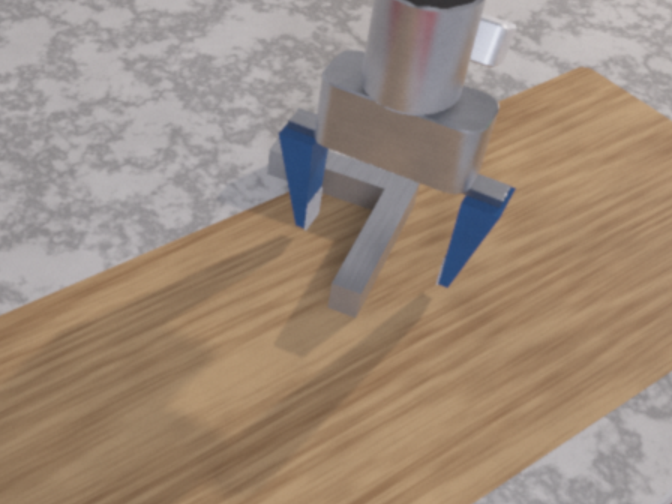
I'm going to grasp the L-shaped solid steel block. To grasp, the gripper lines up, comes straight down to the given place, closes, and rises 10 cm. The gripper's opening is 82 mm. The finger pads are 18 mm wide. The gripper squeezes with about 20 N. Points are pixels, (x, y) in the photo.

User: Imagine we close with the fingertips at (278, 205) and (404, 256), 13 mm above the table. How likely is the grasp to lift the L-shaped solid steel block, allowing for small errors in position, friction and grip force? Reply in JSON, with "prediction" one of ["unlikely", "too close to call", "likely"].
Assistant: {"prediction": "likely"}
